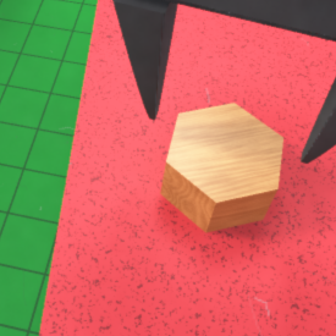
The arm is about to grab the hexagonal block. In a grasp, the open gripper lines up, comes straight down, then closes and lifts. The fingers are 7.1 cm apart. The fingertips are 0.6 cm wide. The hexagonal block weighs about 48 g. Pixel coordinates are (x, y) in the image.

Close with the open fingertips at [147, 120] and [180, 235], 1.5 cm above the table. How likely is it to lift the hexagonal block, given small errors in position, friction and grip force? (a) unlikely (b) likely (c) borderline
a
